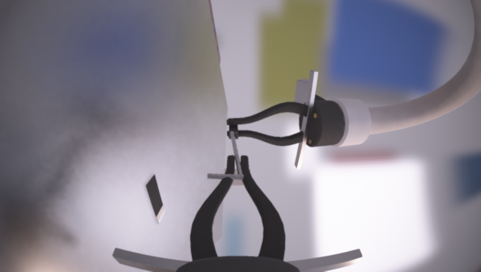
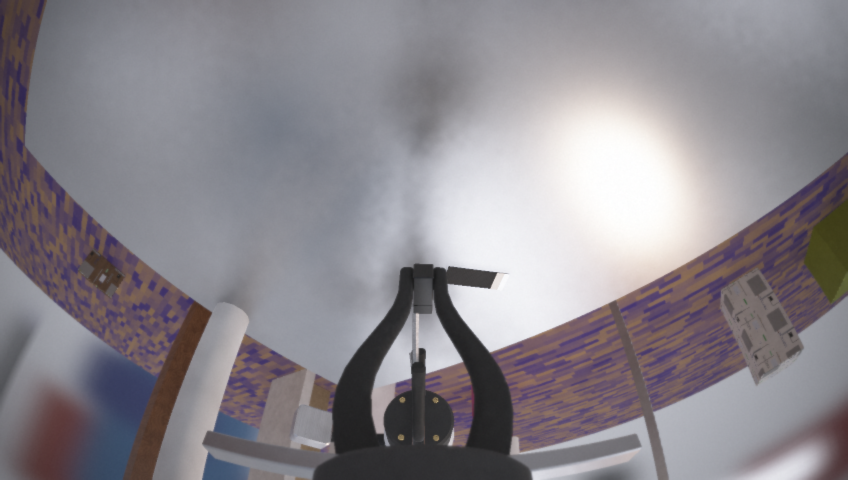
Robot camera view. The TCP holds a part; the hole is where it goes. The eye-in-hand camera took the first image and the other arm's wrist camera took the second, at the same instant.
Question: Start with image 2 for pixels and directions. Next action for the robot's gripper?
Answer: Swing the part's back end 5.0° further from the camera, pivoting on its tip. Roll it 7.2° anticlockwise, as seen from its back end. Shift the part 3.7 mm to the right and 1.7 mm nearer to the camera. Then slide it straight in.
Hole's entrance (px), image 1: [233, 135]
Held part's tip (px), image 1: [231, 132]
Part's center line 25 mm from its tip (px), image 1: [234, 145]
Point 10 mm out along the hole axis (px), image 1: [233, 140]
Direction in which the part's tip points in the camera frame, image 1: [-0.13, -0.48, 0.87]
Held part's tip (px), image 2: [415, 304]
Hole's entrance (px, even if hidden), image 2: [422, 306]
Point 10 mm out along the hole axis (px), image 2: [422, 319]
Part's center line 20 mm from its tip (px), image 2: [415, 331]
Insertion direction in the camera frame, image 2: [0.01, -0.80, -0.60]
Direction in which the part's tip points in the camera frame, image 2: [0.02, -0.85, -0.53]
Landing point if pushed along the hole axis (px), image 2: [415, 303]
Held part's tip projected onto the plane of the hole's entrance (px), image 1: [231, 132]
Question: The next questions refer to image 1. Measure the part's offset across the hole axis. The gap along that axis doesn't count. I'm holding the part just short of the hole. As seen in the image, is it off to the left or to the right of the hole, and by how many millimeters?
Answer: To the left, 1.6 mm
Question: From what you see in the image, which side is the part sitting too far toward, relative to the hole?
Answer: The left
